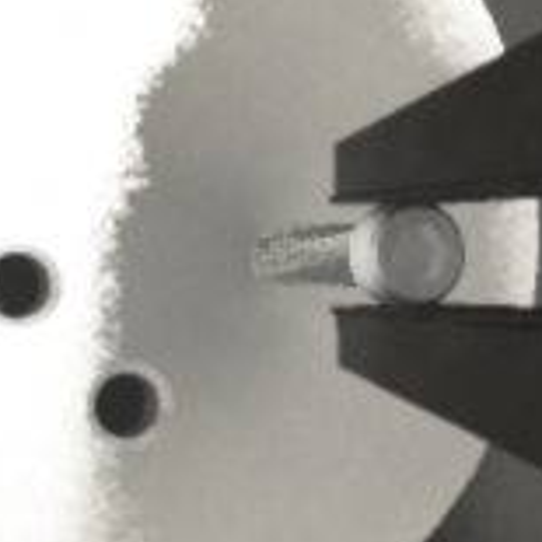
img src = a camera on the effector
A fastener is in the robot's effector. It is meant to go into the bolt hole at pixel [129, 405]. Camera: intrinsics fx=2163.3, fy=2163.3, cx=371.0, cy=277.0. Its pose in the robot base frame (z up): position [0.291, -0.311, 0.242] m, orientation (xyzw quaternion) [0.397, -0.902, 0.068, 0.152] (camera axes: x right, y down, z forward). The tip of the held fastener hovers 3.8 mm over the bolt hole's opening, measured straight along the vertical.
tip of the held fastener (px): [277, 255]
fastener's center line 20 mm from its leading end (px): [354, 254]
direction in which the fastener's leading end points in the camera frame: [-0.40, 0.00, 0.92]
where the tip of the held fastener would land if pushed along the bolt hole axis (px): [267, 256]
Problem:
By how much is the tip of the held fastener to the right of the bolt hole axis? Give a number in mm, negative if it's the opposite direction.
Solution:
+14
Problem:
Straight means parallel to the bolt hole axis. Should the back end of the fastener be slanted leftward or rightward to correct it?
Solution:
It should be slanted leftward.
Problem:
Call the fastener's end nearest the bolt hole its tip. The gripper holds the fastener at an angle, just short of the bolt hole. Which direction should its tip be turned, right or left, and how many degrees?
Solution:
Right, 4 degrees
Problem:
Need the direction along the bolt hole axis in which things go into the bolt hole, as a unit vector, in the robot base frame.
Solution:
[0.00, 0.00, -1.00]
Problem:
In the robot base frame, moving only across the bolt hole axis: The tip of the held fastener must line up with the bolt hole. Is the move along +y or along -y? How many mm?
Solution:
21 mm +y
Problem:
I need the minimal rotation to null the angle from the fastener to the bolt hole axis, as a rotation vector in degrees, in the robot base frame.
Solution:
[-3, 3, 0]
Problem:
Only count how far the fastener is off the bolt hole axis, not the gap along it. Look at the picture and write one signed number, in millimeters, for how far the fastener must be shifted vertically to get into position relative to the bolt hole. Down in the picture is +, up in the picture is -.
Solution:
+15 mm
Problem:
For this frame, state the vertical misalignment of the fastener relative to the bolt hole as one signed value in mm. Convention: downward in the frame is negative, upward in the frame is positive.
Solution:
+15 mm
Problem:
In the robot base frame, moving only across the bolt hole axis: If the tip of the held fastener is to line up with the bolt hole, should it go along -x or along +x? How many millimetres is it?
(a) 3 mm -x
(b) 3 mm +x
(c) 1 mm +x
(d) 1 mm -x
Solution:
d
